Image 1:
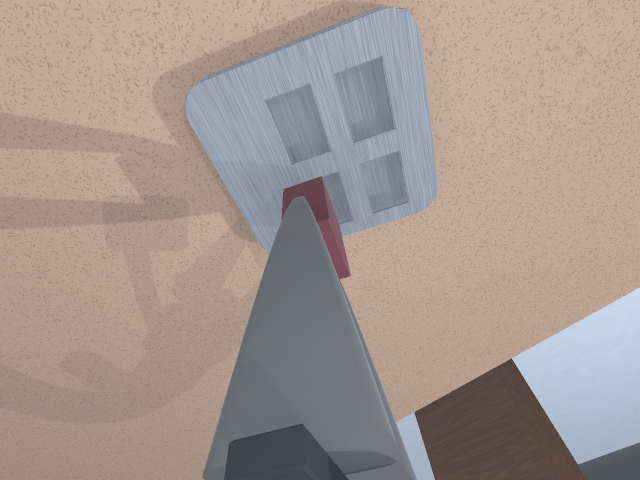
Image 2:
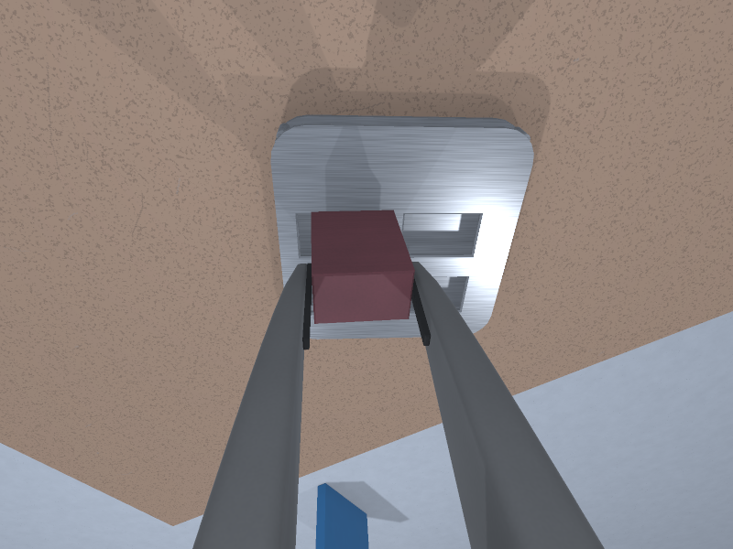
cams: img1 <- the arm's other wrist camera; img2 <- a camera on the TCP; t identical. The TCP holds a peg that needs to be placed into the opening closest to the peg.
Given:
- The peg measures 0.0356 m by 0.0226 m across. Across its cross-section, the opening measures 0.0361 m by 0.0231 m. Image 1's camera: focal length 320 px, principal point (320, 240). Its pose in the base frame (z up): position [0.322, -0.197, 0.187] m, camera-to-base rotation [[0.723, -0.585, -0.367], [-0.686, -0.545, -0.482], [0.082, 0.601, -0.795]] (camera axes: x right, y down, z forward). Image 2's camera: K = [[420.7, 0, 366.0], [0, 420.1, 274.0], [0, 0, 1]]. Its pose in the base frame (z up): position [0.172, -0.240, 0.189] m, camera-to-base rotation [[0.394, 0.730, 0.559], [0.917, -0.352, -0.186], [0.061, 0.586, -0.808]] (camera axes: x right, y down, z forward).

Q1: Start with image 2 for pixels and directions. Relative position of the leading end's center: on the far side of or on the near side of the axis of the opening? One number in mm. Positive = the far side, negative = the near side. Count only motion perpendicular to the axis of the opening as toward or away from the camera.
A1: -8.0
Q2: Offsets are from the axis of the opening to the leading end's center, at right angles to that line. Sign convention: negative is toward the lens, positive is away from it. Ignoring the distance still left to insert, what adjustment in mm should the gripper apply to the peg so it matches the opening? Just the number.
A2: 8.0
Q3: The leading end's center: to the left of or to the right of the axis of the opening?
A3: Right
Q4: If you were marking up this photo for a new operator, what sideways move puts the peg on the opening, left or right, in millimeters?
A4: Left, 7.1 mm
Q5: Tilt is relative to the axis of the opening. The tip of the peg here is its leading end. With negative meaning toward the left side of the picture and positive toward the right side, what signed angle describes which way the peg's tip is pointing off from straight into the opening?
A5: -3°
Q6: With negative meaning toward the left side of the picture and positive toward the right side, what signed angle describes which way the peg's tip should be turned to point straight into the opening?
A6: +3°
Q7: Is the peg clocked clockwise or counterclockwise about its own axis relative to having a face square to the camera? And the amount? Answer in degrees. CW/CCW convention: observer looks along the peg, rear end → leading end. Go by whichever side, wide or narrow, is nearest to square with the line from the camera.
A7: Clockwise, 9 degrees
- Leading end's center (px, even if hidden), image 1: (312, 208)
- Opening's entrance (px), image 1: (327, 204)
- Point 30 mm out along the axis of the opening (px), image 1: (333, 232)
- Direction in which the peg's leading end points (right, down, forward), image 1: [-0.07, -0.56, 0.82]
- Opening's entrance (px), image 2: (337, 236)
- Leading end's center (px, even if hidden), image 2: (352, 232)
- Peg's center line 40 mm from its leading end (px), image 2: (361, 287)
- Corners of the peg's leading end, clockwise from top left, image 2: (312, 212), (391, 210), (388, 251), (314, 254)
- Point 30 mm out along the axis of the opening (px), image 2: (337, 273)
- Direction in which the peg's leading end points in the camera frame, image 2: [-0.11, -0.59, 0.80]
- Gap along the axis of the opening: 10.7 mm
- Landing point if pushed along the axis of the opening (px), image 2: (351, 221)
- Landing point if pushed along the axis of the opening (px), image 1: (311, 199)
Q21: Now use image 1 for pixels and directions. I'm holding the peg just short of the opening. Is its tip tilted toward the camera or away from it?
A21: Away from the camera.
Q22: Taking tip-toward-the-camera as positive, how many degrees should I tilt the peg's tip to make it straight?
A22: 3 degrees
